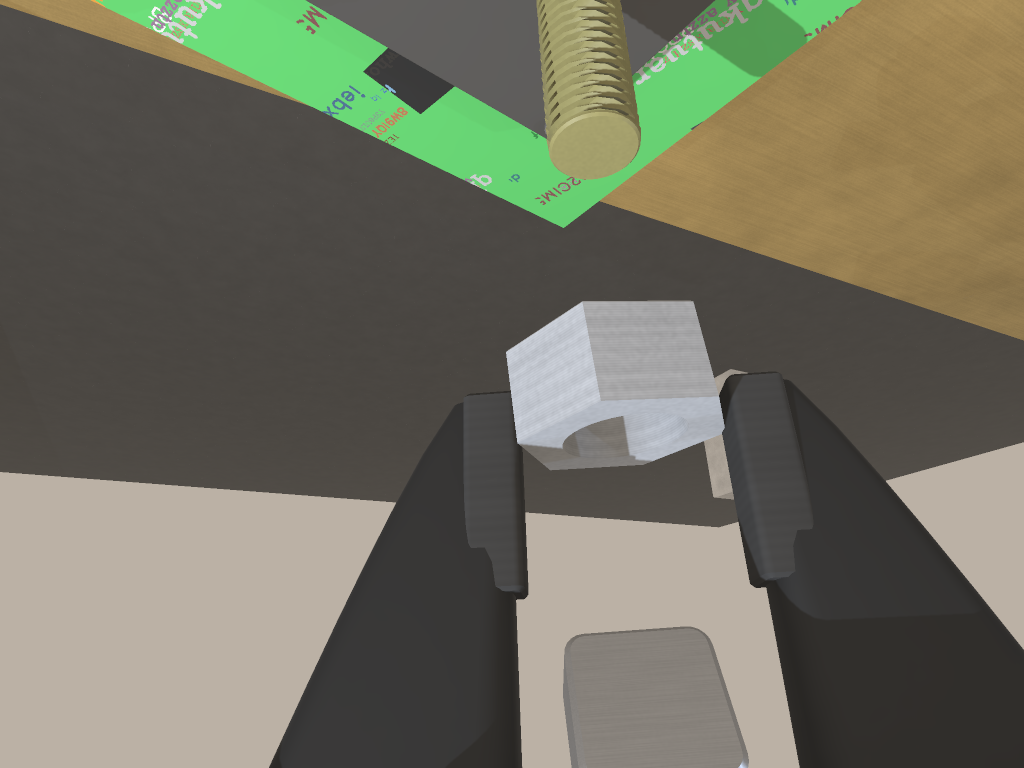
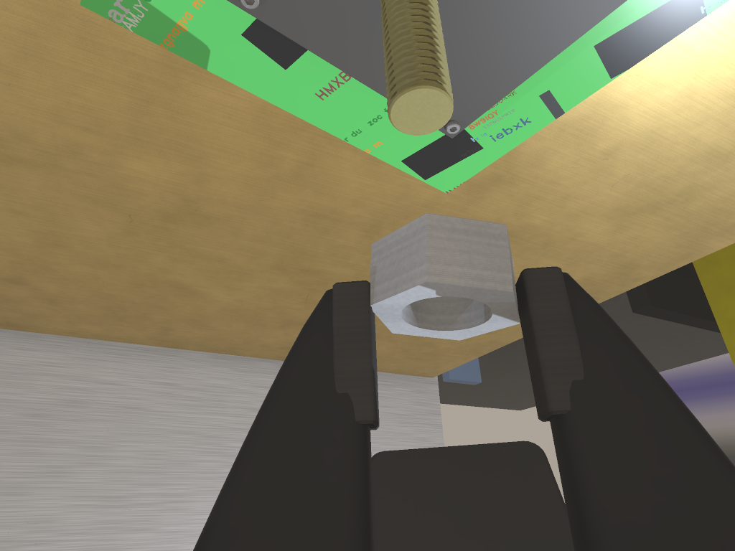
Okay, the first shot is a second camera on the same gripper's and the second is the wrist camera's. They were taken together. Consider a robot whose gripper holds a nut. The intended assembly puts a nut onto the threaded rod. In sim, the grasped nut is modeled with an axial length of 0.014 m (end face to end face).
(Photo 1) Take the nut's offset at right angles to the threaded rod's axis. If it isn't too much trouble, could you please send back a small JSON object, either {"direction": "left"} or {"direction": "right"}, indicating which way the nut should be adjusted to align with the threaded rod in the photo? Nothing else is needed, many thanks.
{"direction": "right"}

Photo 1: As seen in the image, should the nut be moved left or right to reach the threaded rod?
Right

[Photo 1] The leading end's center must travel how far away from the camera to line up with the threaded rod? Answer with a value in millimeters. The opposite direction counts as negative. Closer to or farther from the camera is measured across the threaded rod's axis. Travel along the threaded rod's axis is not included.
1.1

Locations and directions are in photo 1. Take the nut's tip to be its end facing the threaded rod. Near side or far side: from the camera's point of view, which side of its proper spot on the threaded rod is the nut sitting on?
Near side

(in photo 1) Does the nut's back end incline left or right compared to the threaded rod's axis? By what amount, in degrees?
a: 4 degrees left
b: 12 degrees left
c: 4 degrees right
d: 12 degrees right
c

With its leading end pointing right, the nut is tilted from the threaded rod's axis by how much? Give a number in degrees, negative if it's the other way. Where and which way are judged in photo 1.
-4
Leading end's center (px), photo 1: (607, 348)
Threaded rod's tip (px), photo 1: (594, 149)
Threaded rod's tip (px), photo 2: (421, 113)
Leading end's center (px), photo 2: (444, 252)
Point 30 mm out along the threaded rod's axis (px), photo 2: (432, 218)
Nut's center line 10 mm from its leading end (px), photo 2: (445, 297)
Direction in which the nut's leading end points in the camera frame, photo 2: [0.05, -0.89, 0.45]
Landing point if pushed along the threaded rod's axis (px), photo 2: (427, 115)
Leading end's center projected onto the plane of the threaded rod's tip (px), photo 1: (585, 146)

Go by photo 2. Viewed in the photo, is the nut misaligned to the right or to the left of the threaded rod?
Right
